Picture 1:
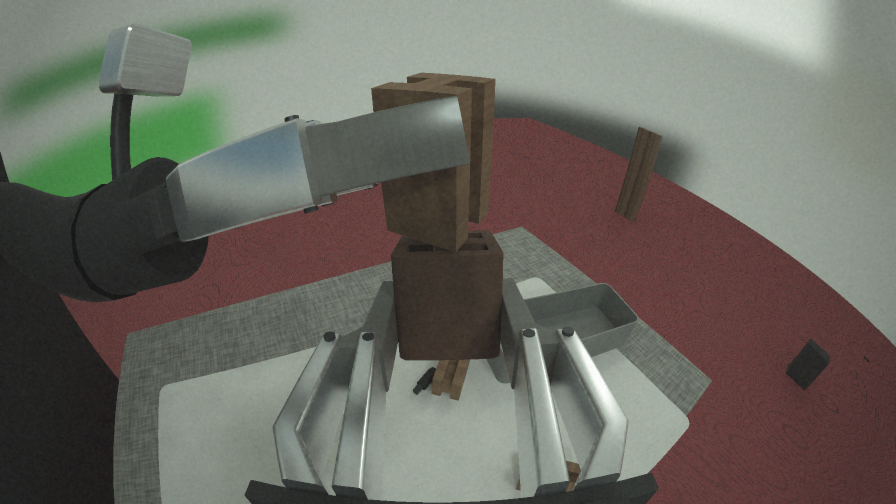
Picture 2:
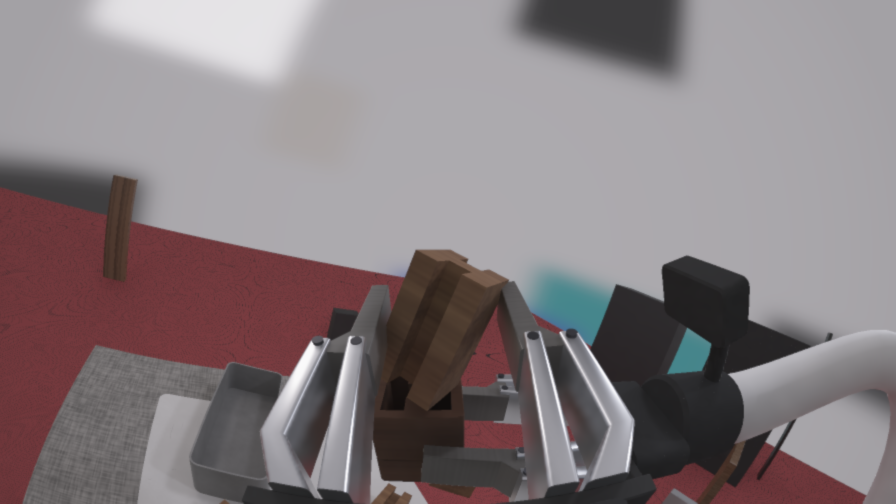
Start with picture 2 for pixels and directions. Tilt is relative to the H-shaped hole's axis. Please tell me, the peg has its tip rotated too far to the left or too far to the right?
Too far to the left.
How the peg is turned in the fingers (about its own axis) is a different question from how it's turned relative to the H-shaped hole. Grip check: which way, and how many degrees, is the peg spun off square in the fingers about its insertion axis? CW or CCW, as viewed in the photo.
CW 28°
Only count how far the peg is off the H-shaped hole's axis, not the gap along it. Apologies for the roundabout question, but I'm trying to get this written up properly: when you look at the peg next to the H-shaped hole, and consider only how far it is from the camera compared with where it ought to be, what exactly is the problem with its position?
It's too close to the camera
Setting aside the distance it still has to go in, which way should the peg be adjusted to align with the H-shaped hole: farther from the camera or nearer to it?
Farther
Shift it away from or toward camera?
Away
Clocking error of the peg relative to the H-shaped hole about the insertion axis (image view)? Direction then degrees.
CW 28 deg
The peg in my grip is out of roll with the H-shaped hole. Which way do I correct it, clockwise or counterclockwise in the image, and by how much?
Counterclockwise, by 28°.
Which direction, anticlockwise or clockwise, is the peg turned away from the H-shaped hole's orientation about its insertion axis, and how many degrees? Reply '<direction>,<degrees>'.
clockwise,28
